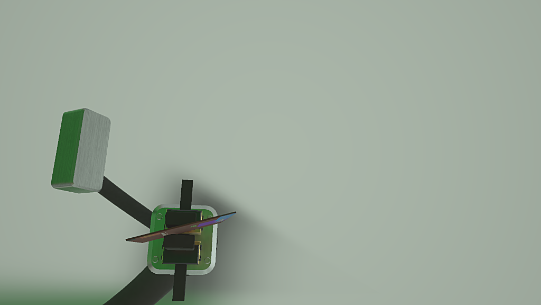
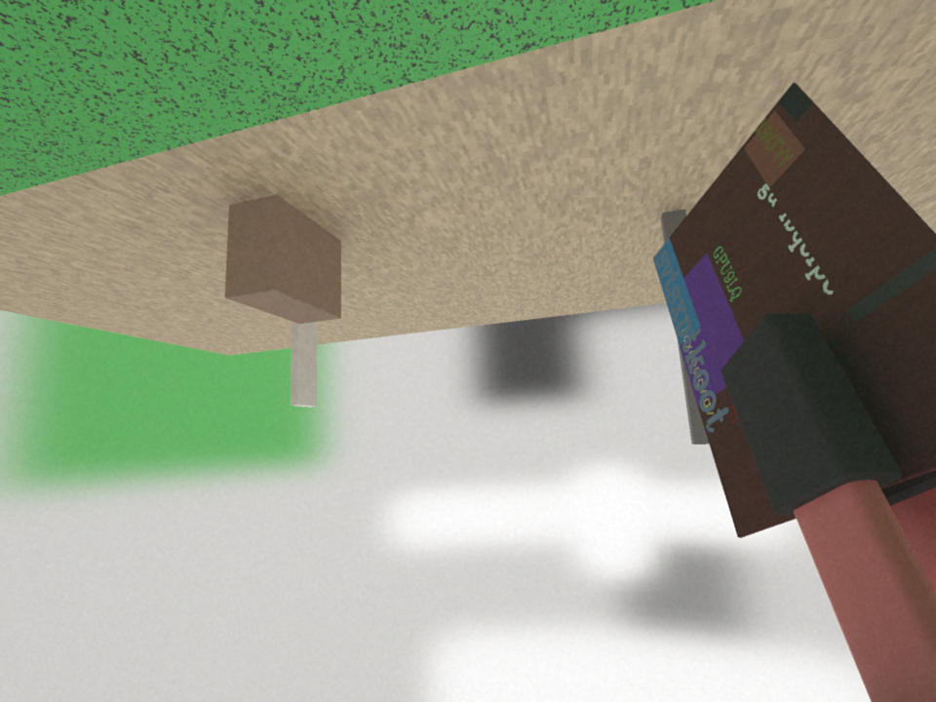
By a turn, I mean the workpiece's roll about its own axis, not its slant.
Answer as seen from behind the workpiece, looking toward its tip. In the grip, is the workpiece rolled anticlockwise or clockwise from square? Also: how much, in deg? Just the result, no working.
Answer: Clockwise, 17 degrees
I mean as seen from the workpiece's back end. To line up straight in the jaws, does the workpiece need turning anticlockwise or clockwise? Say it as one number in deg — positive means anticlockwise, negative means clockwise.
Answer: 17
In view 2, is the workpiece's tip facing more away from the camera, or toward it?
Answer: Away
